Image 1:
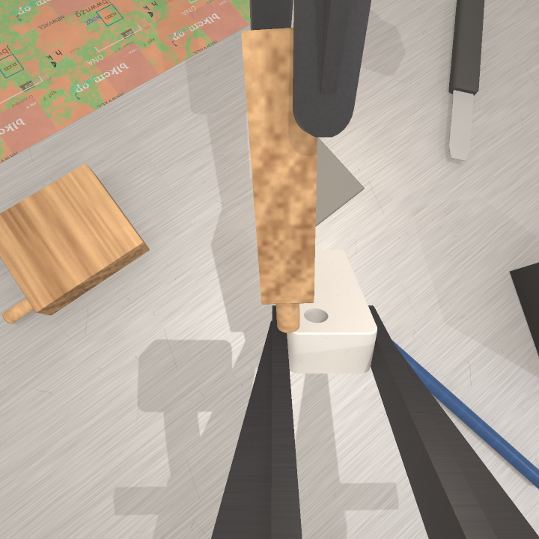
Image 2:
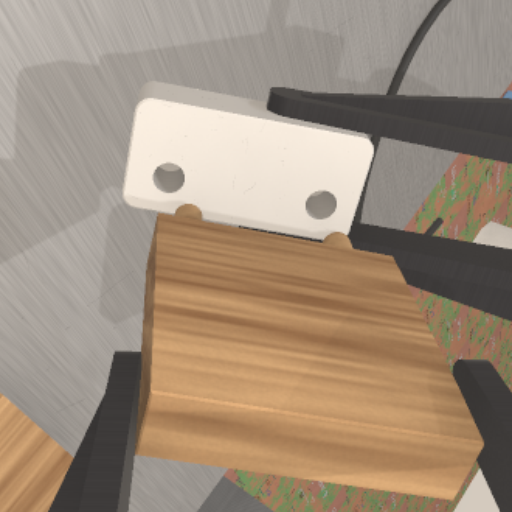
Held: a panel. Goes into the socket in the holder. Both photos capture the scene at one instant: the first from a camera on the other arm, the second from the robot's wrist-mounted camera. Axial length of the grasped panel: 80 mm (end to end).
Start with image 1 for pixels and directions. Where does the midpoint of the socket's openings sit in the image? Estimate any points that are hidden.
(310, 284)
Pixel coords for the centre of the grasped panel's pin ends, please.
(287, 291)
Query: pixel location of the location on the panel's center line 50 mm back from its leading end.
(283, 154)
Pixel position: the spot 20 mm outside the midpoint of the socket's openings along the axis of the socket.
(313, 237)
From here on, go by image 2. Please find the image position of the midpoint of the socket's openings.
(245, 191)
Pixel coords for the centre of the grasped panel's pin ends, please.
(262, 229)
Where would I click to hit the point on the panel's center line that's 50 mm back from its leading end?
(288, 344)
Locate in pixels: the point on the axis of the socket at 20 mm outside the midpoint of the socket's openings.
(251, 224)
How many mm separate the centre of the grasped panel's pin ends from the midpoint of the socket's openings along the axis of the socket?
1.0 mm
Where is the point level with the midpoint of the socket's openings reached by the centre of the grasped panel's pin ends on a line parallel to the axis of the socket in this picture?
(262, 227)
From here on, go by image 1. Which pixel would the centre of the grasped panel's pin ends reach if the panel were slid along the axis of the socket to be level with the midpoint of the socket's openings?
(287, 293)
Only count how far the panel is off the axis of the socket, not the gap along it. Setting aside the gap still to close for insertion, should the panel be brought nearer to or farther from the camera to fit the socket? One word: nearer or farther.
farther
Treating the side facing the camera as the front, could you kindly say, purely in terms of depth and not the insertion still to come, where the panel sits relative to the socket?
In front of it
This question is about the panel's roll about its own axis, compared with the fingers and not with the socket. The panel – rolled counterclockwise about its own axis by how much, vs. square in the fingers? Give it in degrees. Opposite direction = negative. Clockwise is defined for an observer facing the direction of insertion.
-11
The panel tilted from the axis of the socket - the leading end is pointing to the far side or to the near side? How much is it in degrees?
far side, 2 degrees
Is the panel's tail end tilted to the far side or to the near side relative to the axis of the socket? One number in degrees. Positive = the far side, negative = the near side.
-2
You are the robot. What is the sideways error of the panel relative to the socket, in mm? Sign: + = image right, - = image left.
-8.4 mm
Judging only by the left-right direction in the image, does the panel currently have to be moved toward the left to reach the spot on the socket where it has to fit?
No
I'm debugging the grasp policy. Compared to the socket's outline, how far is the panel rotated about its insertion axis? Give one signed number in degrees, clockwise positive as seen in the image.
2°
